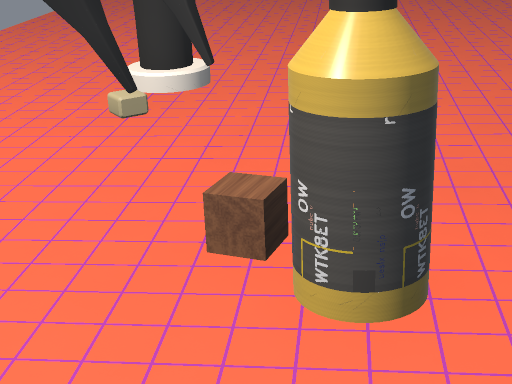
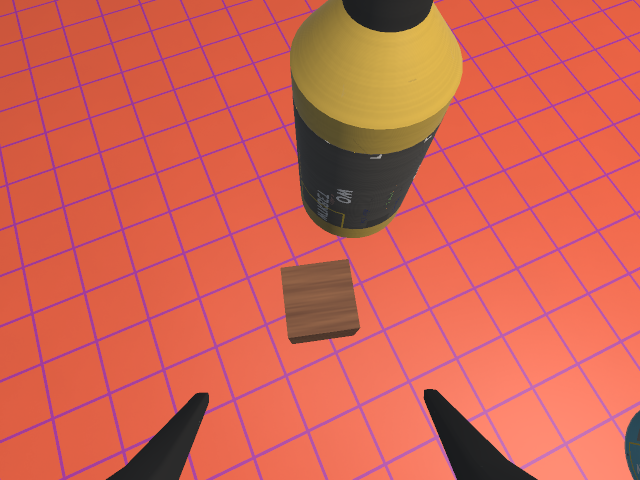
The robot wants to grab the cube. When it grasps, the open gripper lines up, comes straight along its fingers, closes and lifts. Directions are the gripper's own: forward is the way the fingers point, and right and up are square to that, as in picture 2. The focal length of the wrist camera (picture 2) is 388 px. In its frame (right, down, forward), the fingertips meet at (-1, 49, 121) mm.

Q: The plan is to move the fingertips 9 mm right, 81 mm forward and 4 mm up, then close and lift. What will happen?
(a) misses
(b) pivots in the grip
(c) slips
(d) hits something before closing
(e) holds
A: e

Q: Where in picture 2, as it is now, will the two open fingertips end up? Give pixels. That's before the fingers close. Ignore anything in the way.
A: (268, 299) and (398, 297)

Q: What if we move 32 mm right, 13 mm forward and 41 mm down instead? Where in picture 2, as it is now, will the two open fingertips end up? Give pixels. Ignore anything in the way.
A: (314, 479) and (497, 475)

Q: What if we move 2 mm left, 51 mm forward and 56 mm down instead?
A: (241, 444) and (384, 442)

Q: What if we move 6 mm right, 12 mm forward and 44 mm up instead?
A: (230, 249) and (438, 247)

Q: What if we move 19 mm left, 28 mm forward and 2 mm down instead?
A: (180, 358) and (355, 356)

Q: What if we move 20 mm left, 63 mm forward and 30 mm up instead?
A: (198, 258) and (345, 257)

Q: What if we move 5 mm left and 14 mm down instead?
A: (196, 437) and (407, 434)
